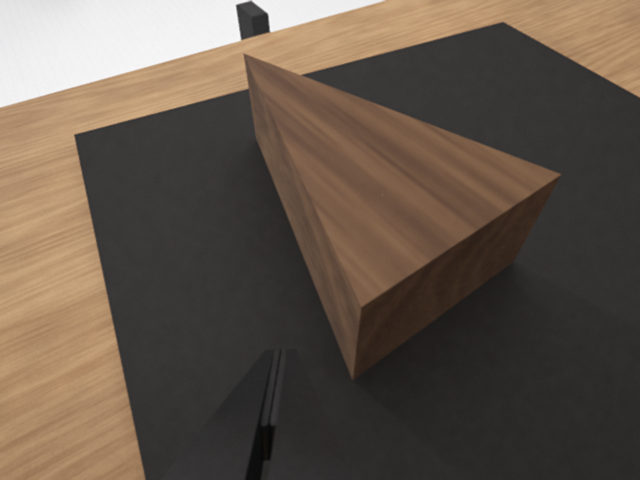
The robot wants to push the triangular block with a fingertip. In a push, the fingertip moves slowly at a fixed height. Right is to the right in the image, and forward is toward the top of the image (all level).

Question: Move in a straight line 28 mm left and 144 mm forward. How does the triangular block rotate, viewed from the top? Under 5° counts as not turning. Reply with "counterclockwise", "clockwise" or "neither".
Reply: neither
